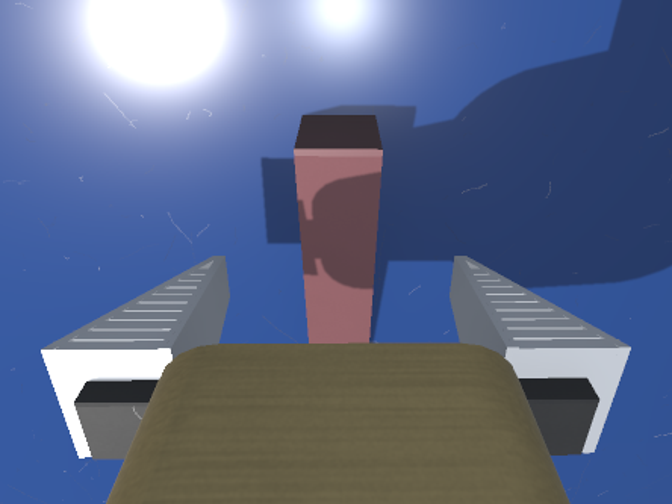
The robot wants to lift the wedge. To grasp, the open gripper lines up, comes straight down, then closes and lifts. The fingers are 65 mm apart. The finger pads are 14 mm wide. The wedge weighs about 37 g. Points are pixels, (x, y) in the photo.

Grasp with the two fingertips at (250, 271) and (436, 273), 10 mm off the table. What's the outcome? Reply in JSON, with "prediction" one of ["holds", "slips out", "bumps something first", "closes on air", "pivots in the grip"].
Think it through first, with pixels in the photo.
Way in: clear.
The fingers overlap it by 7 mm from their tips.
Width at the pads: 23 mm
Once gripped, the pads press on it head-on.
Weight: about 37 g
Center of mass: (338, 233), 15 mm horizontally from the middle of where it's gripped
The pads can hold that.
Answer: {"prediction": "holds"}
